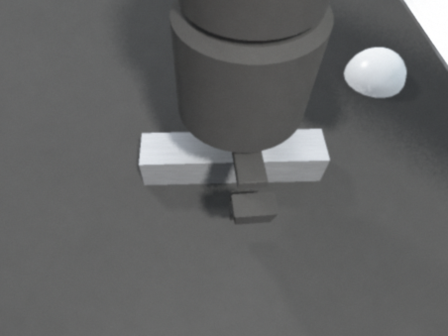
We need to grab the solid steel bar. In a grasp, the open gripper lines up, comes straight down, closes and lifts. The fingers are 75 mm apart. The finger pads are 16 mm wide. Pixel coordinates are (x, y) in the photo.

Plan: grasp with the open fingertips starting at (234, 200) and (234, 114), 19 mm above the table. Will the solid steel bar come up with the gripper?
Yes.
